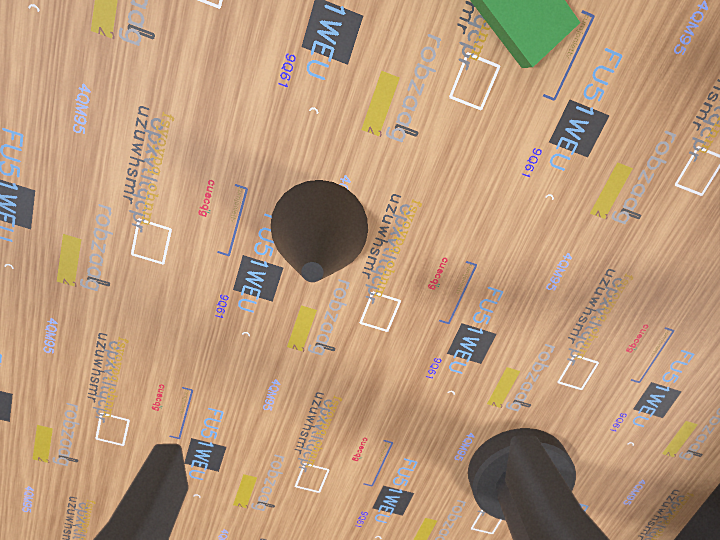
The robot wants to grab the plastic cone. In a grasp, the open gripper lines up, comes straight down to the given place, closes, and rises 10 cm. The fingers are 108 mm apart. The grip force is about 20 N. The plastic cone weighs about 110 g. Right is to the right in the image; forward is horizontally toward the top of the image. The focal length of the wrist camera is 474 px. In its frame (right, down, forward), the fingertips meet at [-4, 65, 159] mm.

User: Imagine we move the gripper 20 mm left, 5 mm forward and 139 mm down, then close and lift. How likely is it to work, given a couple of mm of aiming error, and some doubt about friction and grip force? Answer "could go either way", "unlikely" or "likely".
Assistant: could go either way

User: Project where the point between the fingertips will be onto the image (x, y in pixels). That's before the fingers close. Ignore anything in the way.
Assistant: [312, 285]

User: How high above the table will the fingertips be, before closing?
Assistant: 62 mm

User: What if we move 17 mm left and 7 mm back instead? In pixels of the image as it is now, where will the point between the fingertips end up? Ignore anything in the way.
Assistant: [299, 482]

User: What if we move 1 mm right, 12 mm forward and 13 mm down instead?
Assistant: [349, 408]

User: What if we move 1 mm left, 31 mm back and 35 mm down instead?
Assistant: [346, 457]
